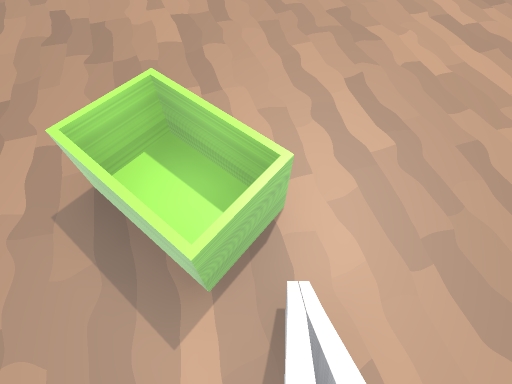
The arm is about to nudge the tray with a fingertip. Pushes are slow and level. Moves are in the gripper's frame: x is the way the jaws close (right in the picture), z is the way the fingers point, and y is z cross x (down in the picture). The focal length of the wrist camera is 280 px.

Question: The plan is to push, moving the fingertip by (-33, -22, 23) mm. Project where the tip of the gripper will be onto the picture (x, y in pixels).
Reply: (226, 232)

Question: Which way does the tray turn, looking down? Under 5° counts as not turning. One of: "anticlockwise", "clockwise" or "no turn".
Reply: no turn
